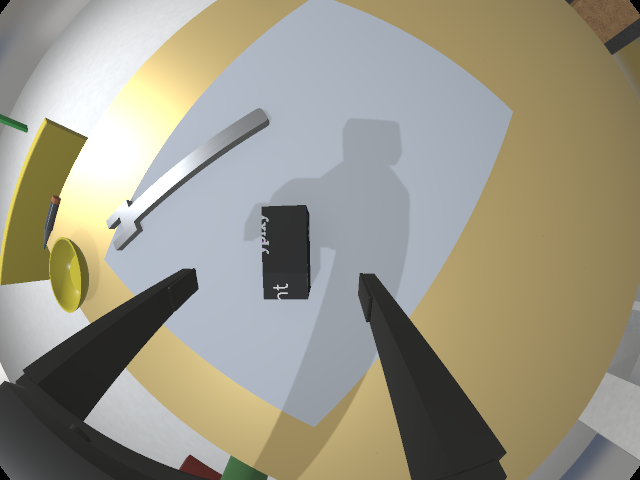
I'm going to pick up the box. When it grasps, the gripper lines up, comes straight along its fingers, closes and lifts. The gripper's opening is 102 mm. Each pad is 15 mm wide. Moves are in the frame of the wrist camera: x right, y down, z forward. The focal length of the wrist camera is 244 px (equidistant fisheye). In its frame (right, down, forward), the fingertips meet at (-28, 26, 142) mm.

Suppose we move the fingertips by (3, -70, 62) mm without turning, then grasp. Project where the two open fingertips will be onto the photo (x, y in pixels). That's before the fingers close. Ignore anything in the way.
(234, 189) and (350, 188)

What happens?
The fingers miss it, and close on air.
